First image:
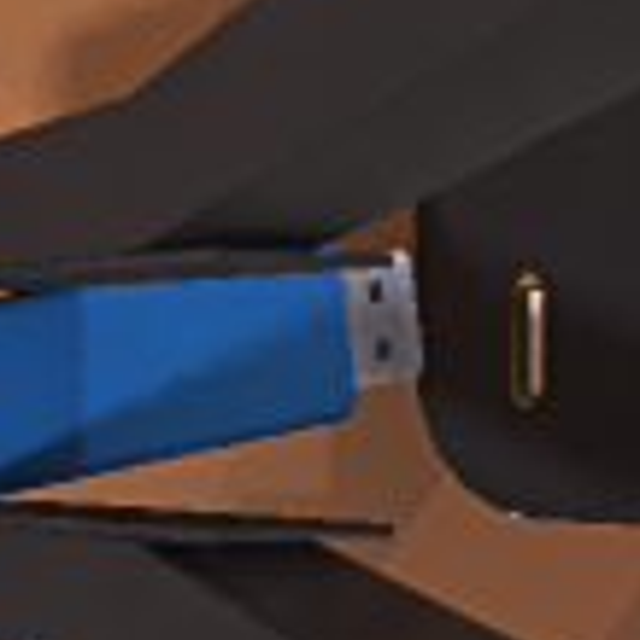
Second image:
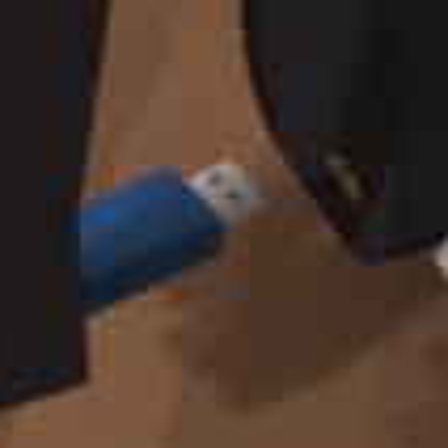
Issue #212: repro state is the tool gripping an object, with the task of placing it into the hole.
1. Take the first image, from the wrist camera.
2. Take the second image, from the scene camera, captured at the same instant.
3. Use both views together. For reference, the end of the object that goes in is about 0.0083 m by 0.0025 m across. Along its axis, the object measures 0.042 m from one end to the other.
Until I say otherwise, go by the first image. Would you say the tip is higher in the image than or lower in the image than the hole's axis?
Higher
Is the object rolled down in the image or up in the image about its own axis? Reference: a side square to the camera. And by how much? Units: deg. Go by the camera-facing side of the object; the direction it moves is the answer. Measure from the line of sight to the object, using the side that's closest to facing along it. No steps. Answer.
Down, 6°
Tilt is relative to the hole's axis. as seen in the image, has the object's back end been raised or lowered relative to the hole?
it's been lowered.
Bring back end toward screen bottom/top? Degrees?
Toward screen top, 10°
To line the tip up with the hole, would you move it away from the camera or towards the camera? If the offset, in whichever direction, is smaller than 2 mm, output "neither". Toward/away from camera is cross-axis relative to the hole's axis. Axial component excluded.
neither
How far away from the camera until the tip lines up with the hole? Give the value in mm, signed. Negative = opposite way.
+0.7
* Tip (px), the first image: [405, 313]
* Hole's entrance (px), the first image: [527, 341]
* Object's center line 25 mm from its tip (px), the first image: [82, 377]
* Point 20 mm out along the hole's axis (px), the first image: [287, 338]
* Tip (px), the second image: [248, 184]
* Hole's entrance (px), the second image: [343, 173]
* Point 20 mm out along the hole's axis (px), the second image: [183, 221]
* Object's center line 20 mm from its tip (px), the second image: [97, 254]
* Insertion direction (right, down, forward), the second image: [0.89, -0.34, 0.31]
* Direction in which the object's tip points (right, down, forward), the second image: [0.80, -0.47, 0.38]
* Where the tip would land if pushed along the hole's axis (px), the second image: [336, 158]
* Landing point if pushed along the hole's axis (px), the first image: [536, 315]
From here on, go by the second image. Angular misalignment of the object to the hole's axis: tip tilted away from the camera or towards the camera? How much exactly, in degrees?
Away, 6°
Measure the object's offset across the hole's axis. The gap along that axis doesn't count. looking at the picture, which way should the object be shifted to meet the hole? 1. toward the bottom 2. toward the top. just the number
1
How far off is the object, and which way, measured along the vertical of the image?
1.7 mm toward the top
